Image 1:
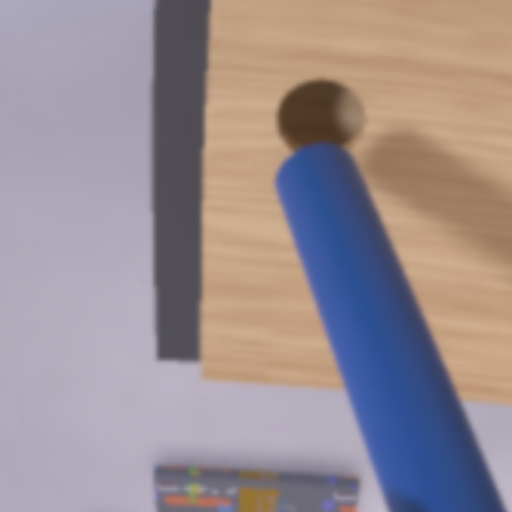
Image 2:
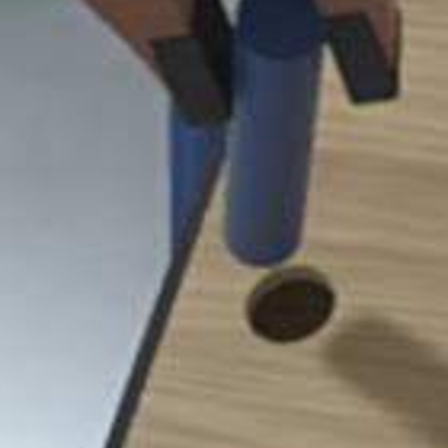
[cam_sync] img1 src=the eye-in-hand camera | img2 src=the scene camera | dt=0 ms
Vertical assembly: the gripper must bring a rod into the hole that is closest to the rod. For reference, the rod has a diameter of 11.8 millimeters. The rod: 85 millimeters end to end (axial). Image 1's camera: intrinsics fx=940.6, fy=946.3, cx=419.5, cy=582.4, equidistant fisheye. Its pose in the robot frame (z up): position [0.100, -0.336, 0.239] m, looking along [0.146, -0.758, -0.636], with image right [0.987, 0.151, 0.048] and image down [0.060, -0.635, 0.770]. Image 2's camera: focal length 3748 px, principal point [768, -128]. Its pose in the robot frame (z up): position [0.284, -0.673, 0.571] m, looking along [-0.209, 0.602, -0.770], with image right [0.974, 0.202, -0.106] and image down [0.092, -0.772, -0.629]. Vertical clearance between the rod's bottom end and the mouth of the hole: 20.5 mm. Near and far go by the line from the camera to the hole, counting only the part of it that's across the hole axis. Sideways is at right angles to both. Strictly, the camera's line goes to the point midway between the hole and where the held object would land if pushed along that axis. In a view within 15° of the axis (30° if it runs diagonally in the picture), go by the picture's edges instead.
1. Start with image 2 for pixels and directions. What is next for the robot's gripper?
Tilt the rod's tail end 8 deg to the left and 20 deg further from the camera, pivoting on its leading end. Then guide it straight in.

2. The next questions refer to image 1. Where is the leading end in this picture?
[316, 177]

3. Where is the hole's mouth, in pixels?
[320, 120]

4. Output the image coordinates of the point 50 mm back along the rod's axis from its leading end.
[430, 467]

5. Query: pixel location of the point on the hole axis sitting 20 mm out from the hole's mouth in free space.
[315, 174]

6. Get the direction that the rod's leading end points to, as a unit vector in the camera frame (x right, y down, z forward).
[-0.31, -0.86, 0.40]

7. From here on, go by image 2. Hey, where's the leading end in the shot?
[262, 230]

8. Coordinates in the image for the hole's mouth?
[290, 304]

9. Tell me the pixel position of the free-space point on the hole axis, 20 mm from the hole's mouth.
[262, 231]

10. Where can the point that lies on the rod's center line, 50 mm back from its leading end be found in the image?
[273, 113]

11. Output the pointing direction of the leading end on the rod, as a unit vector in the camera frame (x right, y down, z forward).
[-0.15, 0.40, 0.90]

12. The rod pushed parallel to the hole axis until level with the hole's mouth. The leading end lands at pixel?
[291, 305]

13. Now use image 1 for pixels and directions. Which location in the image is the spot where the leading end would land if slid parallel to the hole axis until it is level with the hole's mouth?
[321, 121]

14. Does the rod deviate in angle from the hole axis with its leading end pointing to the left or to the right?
Left

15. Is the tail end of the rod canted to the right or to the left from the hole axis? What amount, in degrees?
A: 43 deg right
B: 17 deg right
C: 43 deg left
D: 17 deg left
B
